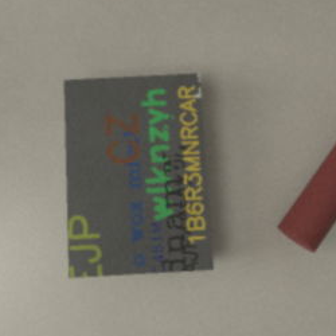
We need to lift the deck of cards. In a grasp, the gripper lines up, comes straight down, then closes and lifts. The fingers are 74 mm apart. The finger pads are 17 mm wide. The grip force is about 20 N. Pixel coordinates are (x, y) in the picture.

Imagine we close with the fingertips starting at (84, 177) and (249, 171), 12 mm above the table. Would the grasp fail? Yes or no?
Yes
